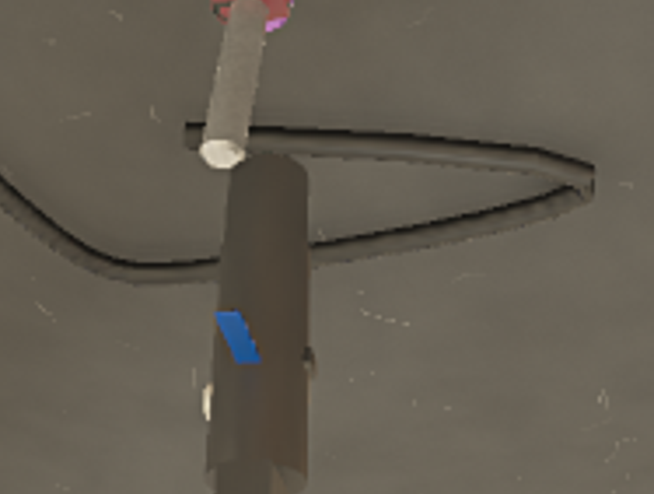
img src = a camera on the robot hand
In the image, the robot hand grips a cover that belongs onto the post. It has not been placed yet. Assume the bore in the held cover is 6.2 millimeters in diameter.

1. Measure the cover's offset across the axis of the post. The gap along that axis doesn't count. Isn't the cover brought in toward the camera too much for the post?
Yes

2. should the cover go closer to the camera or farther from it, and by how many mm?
farther from the camera, 2.5 mm

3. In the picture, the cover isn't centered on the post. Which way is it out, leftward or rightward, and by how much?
Rightward, 6.4 mm

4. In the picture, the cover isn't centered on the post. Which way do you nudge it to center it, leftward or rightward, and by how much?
Leftward, 6.4 mm

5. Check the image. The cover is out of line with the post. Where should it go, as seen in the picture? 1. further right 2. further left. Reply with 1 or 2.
2

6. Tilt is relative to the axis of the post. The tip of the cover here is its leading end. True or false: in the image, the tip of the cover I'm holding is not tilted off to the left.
False
